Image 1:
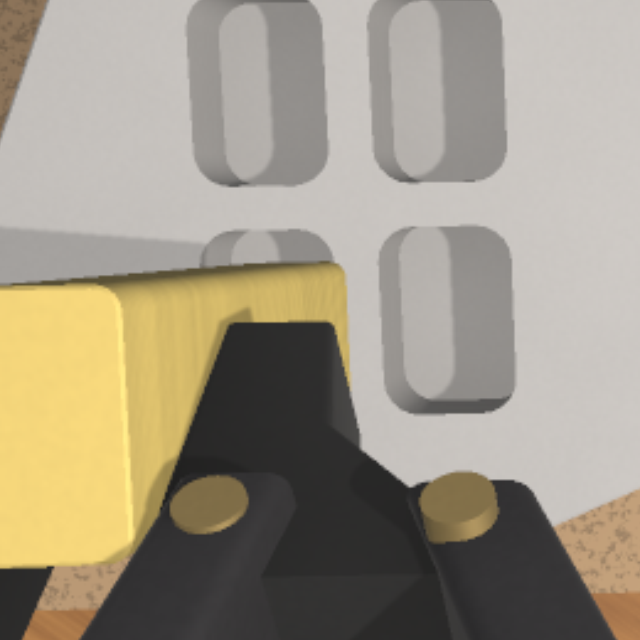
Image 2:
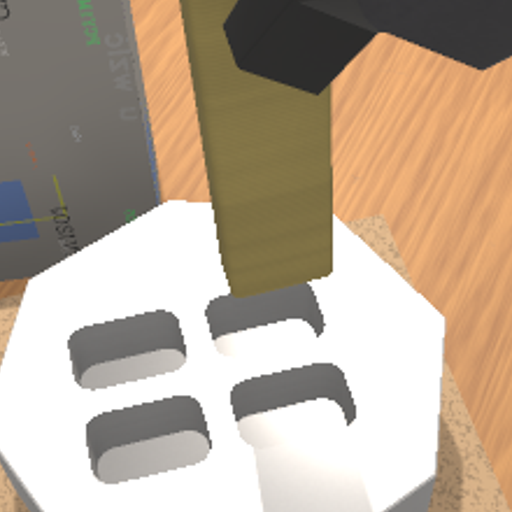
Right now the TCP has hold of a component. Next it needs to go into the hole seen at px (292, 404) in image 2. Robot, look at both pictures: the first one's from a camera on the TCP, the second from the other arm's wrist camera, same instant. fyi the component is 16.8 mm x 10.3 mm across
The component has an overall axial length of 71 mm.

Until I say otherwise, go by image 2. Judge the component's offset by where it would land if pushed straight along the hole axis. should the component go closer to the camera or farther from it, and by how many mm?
closer to the camera, 9 mm
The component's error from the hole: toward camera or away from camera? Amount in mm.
Away from camera, 9 mm.
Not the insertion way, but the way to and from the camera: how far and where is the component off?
9 mm too far from the camera
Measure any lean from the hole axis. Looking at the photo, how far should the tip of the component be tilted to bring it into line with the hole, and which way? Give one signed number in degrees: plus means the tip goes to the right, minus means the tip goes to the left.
-2°
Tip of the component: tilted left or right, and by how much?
Right by 2°
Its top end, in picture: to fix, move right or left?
right
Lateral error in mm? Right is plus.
-2 mm
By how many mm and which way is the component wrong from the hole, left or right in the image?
2 mm left
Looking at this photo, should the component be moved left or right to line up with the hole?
It should be moved right.
